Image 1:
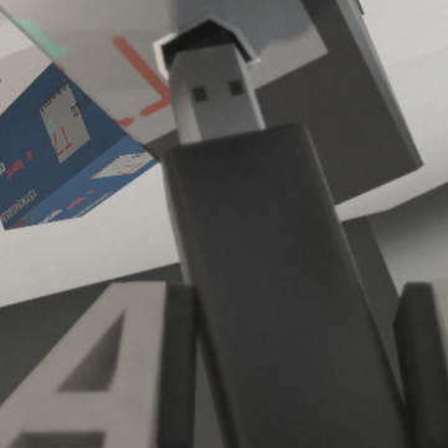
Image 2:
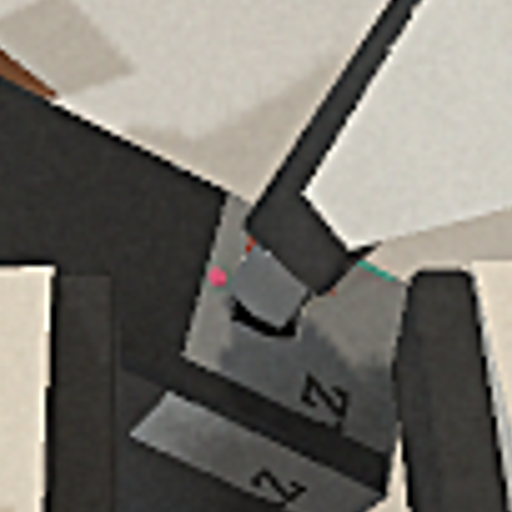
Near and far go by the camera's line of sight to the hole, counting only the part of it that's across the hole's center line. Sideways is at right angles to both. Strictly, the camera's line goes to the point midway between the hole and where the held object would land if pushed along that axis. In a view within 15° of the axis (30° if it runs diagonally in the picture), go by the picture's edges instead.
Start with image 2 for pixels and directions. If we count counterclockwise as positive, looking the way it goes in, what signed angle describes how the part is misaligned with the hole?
-26°
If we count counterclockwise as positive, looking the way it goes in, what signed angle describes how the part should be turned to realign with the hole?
26°
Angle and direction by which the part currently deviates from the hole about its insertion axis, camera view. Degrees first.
26° clockwise
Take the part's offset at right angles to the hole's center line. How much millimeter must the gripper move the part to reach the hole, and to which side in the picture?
0.8 mm to the right
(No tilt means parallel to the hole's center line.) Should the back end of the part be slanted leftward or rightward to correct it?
It should be slanted rightward.
